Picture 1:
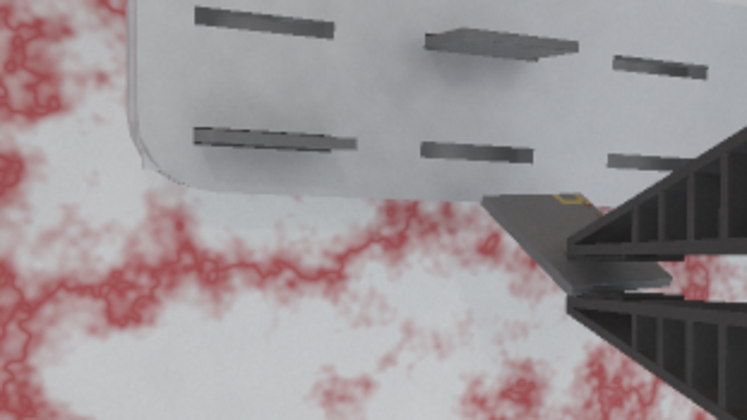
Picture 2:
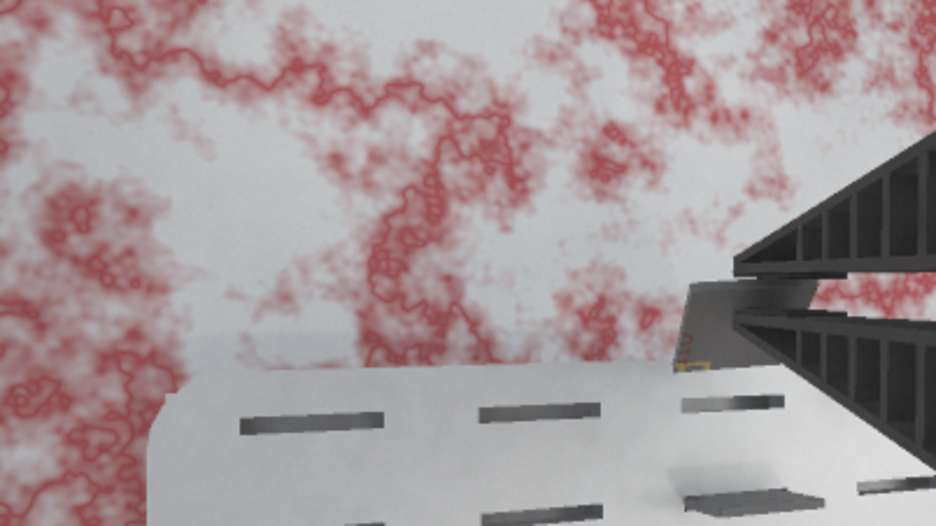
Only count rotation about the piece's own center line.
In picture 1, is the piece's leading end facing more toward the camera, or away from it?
Away
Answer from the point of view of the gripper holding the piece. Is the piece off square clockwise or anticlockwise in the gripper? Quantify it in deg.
4° anticlockwise
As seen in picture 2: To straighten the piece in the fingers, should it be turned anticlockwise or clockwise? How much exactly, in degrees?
4° clockwise
